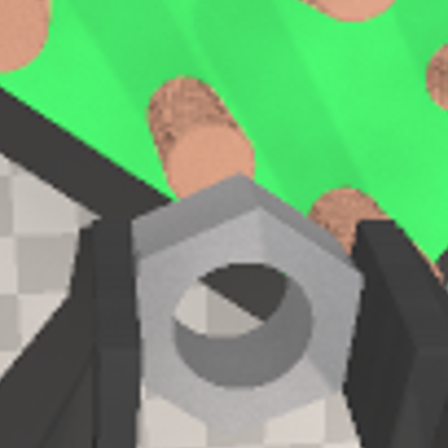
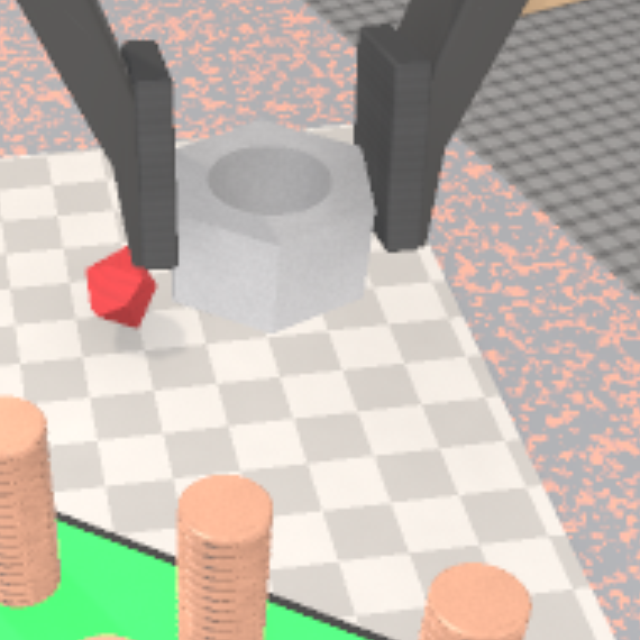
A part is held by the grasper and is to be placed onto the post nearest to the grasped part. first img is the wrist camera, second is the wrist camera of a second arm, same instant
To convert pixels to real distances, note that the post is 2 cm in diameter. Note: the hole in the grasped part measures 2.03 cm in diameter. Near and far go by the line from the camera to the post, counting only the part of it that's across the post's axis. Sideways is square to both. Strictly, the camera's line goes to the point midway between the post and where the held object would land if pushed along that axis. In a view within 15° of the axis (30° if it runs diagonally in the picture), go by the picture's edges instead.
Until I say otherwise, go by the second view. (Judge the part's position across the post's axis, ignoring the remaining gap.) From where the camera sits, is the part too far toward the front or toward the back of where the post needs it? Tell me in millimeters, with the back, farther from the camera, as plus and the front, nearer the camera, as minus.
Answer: +3.5 mm

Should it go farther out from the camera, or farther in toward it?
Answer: Farther in toward the camera, 3.5 mm.

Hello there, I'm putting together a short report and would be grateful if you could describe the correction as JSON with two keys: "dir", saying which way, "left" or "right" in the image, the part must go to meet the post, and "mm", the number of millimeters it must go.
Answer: {"dir": "left", "mm": 5.2}

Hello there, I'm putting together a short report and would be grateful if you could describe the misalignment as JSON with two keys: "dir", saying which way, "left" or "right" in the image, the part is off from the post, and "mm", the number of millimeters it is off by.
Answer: {"dir": "right", "mm": 5.2}

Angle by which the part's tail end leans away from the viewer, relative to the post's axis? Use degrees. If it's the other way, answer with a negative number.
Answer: 0
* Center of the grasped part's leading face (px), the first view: (225, 280)
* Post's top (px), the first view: (211, 167)
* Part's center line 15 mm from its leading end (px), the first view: (240, 321)
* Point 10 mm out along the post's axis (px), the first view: (218, 181)
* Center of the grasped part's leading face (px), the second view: (263, 267)
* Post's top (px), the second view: (225, 505)
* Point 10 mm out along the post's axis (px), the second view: (226, 468)
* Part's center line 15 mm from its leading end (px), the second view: (269, 190)
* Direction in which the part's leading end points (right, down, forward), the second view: [0.01, 0.64, 0.77]
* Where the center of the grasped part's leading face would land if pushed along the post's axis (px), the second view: (251, 494)
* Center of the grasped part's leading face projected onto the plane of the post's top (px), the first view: (184, 178)
